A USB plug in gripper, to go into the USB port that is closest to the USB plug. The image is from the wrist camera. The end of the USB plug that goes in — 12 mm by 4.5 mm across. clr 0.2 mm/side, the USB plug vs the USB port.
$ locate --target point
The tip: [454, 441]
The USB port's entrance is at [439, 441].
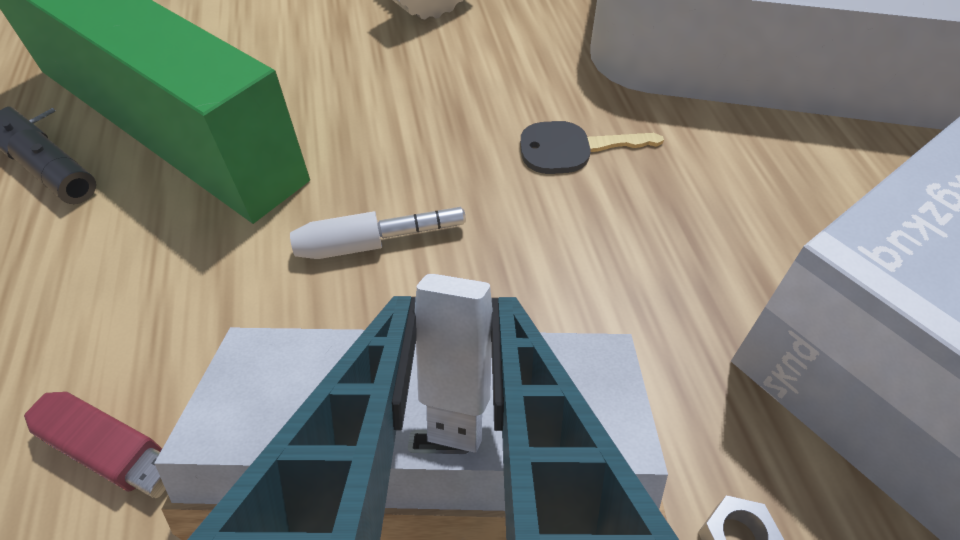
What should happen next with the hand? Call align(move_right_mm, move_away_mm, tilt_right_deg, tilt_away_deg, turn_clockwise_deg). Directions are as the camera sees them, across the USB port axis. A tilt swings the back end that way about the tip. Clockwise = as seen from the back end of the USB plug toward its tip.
align(-3.5, 1.6, -1, -7, -16)

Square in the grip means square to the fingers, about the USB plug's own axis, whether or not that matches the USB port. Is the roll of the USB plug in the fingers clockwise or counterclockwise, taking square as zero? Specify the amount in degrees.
Clockwise, 18°

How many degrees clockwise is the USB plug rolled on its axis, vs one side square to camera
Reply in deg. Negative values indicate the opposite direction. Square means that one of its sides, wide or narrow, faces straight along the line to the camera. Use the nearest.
20

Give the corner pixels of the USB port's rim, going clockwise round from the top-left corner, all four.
[414, 433], [466, 434], [465, 450], [412, 449]

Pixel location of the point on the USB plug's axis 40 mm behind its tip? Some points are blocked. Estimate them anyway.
[453, 291]

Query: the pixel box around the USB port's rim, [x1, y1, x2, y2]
[412, 433, 466, 450]

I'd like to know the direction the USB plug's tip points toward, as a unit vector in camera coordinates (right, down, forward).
[-0.01, 0.89, 0.46]

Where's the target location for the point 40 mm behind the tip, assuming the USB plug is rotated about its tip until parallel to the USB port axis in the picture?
[449, 303]

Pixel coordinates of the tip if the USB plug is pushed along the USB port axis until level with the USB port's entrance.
[454, 446]
